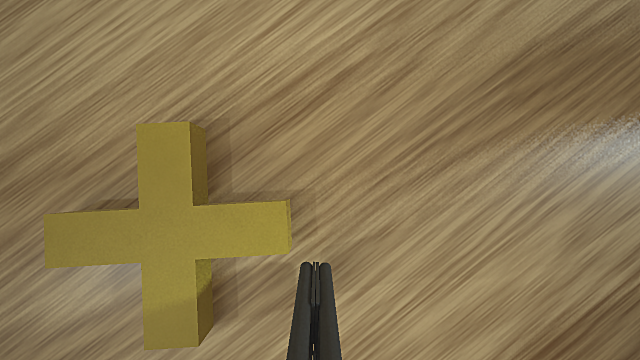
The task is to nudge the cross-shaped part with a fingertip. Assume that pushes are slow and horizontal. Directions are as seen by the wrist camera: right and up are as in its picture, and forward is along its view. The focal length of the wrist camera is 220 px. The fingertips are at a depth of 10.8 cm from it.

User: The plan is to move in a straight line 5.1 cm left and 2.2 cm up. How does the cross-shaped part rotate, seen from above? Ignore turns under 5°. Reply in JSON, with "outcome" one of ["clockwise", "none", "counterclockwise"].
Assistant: {"outcome": "counterclockwise"}

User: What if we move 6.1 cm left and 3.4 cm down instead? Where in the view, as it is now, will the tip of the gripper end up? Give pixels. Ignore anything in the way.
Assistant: [190, 353]

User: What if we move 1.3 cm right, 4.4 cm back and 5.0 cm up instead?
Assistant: [357, 183]
